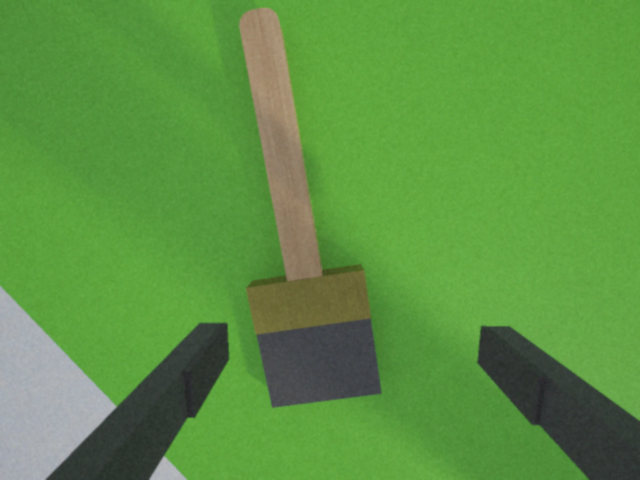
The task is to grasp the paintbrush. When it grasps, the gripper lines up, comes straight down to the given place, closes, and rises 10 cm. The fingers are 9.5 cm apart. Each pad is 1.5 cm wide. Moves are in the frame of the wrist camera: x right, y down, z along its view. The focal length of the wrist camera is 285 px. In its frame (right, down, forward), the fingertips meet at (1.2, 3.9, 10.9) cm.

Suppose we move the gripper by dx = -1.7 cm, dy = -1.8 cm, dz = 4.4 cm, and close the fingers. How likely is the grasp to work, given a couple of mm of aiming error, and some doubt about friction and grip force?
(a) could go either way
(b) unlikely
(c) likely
c

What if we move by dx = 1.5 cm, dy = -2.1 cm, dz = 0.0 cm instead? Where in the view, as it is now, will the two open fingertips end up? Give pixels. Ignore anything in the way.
(267, 286) and (517, 288)

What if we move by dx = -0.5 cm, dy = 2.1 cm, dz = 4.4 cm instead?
(246, 350) and (422, 353)

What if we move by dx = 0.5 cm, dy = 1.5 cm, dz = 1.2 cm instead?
(250, 366) and (475, 370)

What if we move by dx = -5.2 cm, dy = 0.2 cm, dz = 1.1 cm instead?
(115, 337) and (340, 340)

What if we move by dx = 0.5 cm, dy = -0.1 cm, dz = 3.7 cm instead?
(262, 312) and (447, 314)
